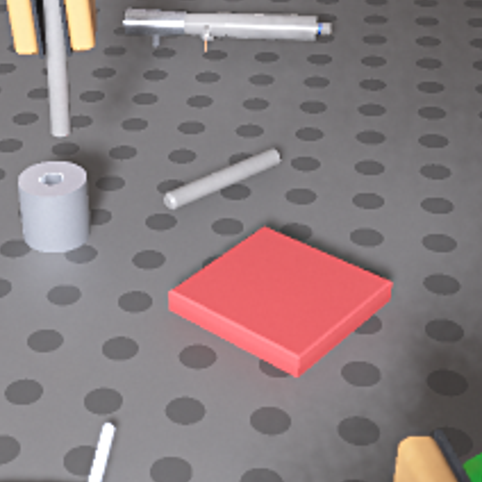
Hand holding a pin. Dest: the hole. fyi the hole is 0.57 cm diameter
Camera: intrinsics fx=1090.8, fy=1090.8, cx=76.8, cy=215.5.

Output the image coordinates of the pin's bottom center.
[61, 135]
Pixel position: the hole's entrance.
[52, 178]
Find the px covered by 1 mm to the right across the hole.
4.0
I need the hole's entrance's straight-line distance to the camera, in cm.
27.3 cm
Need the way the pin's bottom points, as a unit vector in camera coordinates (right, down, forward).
[0.04, 0.85, 0.53]
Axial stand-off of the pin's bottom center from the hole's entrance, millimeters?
11.2 mm
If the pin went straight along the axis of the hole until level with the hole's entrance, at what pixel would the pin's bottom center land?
[64, 174]
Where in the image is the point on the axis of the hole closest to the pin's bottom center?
[48, 139]
